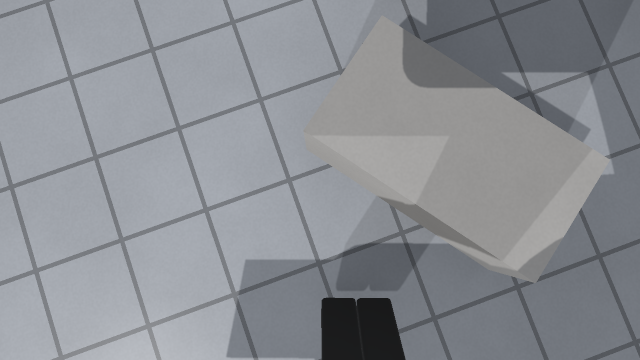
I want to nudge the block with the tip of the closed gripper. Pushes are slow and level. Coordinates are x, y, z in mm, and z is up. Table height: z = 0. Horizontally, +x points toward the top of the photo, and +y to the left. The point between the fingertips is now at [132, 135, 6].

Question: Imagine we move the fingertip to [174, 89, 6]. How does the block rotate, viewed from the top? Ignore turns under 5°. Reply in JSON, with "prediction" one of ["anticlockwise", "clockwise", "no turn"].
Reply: {"prediction": "anticlockwise"}
